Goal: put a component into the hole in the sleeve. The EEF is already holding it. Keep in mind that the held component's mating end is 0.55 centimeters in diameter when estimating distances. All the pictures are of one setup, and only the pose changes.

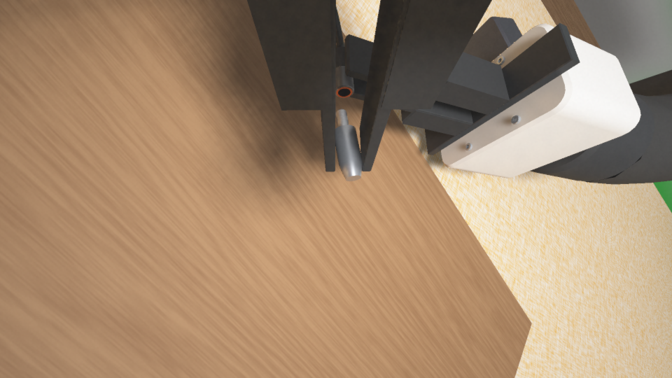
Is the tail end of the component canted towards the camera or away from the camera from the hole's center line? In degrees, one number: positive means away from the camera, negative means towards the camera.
1

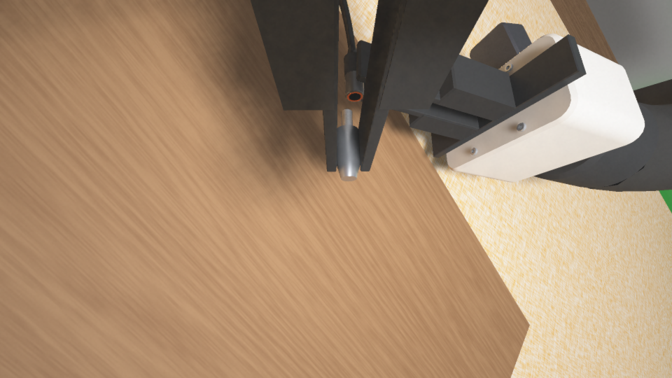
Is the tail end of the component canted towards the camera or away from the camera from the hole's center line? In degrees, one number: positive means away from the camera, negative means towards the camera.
-1

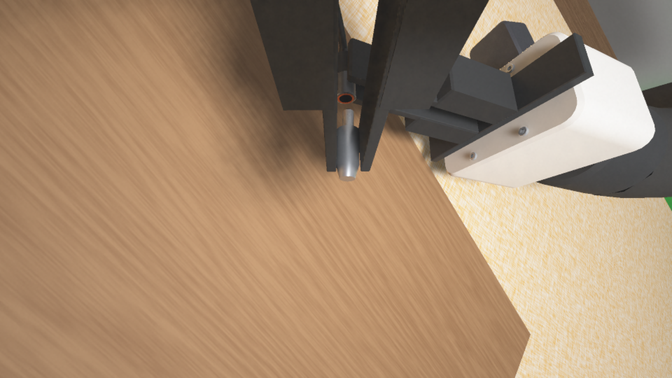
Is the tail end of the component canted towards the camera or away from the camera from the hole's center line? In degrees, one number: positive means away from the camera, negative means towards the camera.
-1

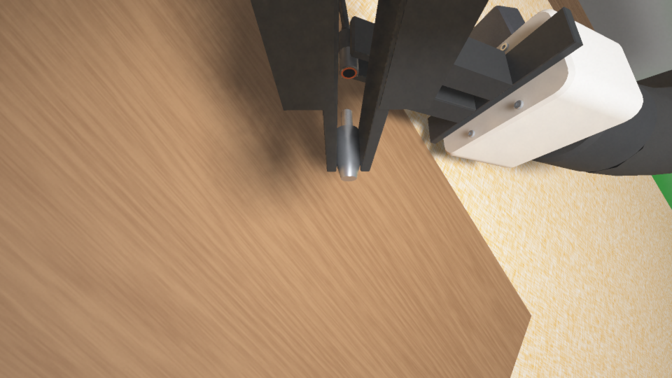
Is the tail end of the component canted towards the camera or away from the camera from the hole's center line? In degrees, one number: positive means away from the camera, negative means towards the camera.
0

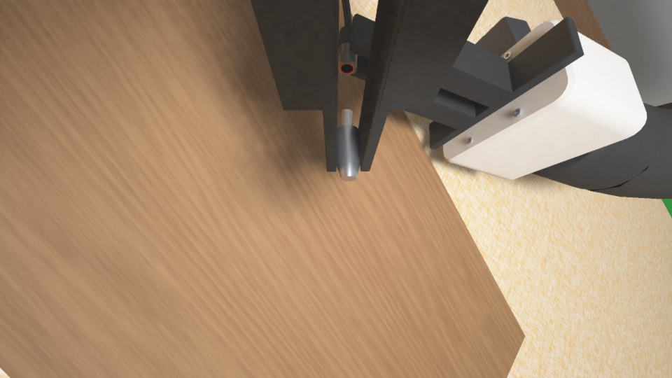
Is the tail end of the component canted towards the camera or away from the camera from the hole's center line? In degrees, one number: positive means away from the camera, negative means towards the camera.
2

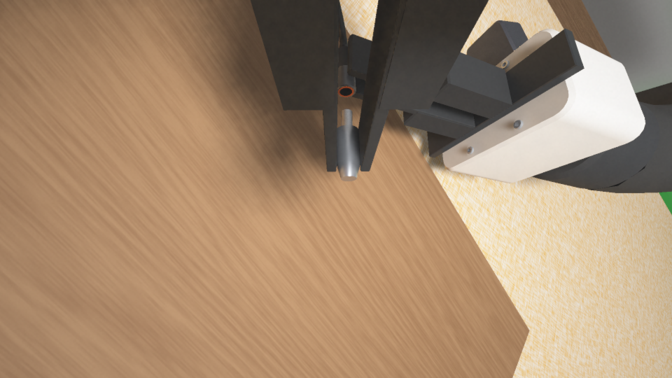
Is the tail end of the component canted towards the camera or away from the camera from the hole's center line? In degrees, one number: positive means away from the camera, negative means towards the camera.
0

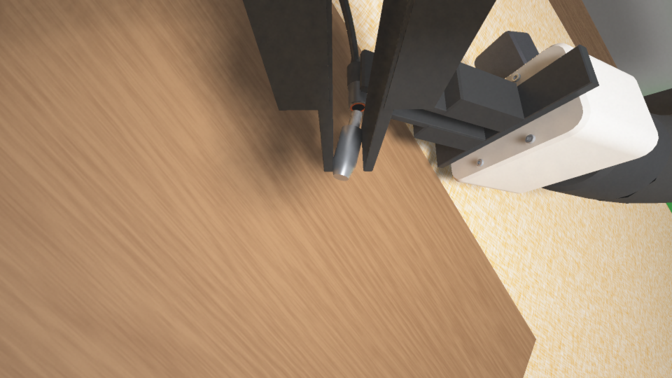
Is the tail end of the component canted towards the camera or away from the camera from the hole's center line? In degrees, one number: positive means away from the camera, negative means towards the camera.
-2
